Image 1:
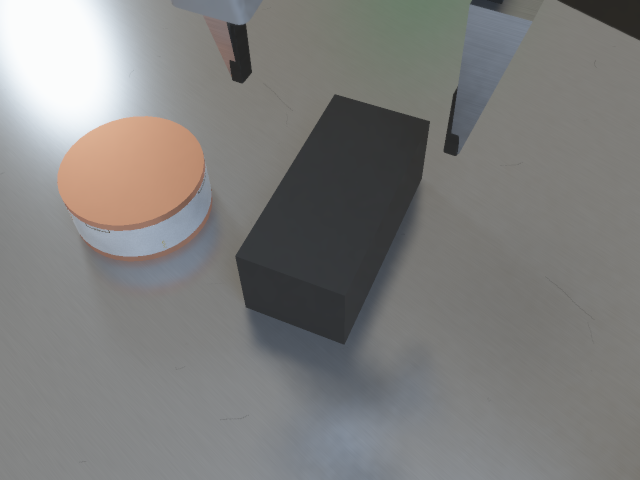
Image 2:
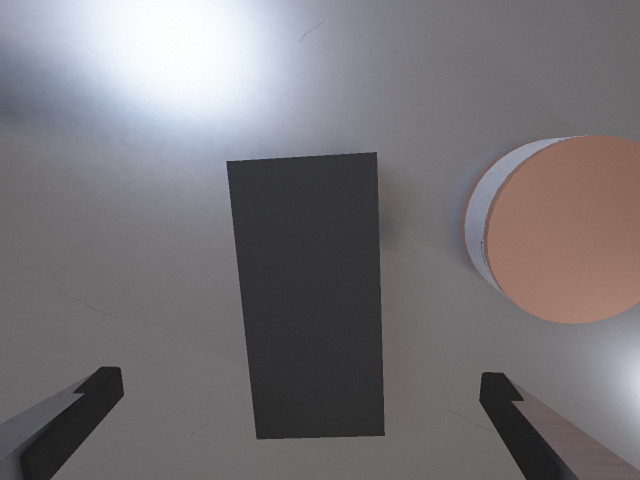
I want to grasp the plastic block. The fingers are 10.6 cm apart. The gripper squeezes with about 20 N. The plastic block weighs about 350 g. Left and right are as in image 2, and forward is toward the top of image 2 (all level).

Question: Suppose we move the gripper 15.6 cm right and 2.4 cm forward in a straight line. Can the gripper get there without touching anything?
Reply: Yes.
